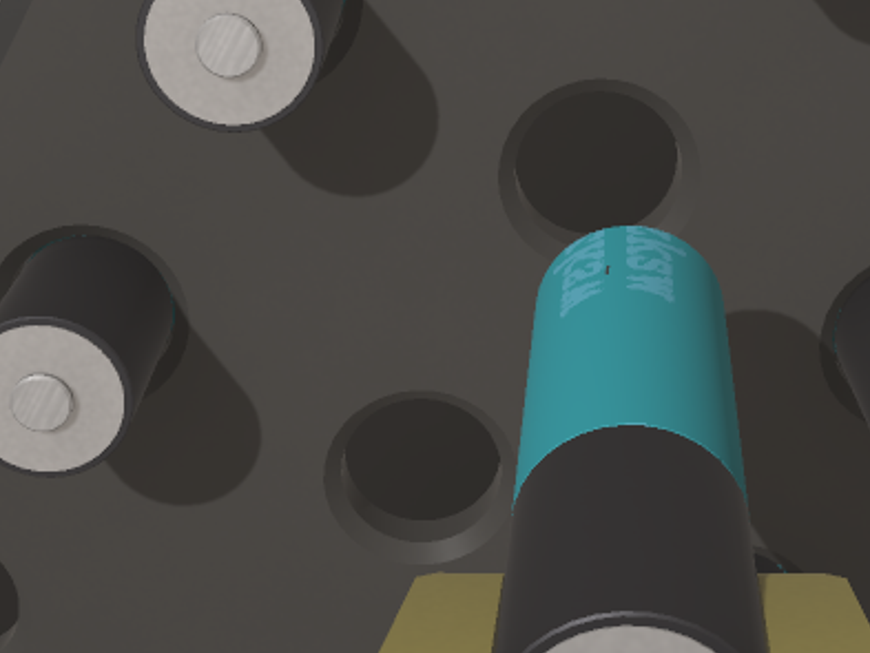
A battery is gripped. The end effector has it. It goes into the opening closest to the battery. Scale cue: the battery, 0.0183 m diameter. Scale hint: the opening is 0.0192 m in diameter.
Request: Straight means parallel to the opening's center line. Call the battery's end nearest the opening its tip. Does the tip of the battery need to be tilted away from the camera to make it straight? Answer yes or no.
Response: yes
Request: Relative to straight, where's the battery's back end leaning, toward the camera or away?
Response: It's leaning away from the camera.
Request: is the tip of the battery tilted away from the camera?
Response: no
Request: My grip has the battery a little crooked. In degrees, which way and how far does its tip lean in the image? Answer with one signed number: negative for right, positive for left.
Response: -4.4°
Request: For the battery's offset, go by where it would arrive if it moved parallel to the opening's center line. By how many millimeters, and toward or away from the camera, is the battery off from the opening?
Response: 3.5 mm away from the camera.
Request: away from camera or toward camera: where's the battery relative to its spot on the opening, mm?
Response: away from camera, 3.5 mm
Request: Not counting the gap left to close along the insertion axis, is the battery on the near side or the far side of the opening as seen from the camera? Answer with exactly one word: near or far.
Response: far
